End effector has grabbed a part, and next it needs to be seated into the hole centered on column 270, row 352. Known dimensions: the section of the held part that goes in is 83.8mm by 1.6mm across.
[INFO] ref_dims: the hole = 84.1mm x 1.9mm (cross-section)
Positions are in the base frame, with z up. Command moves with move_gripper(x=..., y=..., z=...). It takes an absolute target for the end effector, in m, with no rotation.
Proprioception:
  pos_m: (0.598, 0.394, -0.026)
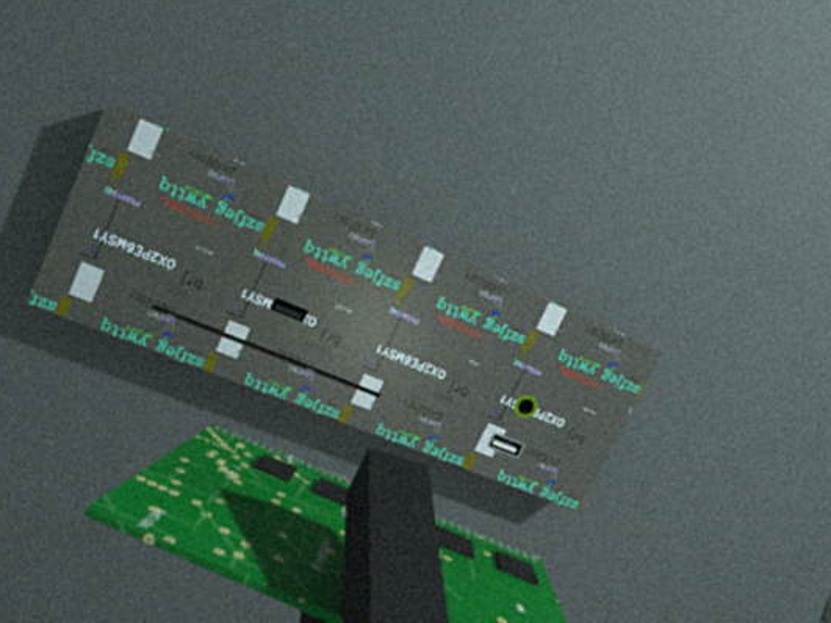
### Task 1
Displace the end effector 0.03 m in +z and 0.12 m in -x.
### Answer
move_gripper(x=0.478, y=0.394, z=0.004)
